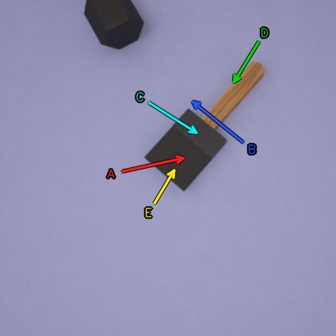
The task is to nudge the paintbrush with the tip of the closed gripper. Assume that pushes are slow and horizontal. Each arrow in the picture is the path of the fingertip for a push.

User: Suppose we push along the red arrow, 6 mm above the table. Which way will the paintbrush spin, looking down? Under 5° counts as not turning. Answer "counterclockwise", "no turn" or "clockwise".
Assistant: counterclockwise

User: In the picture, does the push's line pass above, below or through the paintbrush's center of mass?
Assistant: Below it

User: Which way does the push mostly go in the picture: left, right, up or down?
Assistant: right

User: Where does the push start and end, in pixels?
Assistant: From [122, 171] to [183, 158]
